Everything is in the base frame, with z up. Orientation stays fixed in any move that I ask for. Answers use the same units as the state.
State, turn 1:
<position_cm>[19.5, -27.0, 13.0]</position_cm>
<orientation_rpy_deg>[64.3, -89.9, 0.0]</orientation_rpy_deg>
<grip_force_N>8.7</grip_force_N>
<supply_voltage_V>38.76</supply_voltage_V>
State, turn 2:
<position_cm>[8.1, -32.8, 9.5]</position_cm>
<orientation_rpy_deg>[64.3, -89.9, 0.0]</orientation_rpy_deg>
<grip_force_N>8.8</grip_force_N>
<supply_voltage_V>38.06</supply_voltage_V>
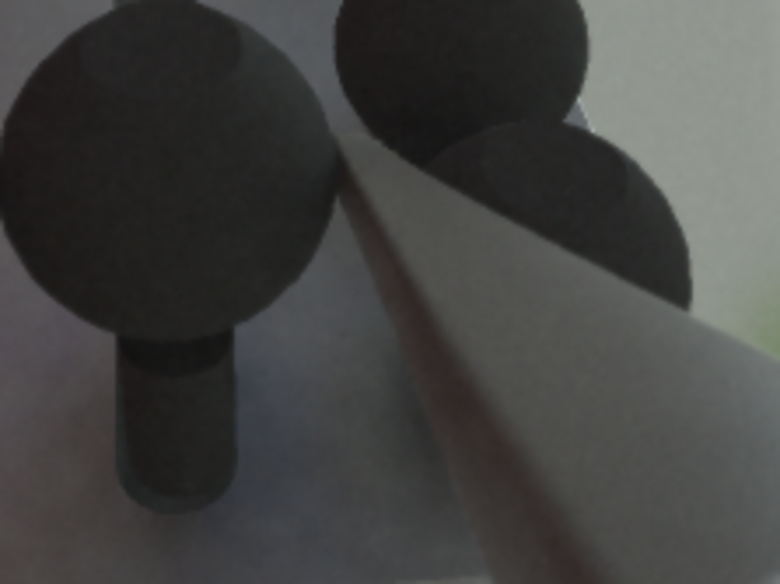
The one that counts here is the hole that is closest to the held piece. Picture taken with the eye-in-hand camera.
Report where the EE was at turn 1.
[19.5, -27.0, 13.0]
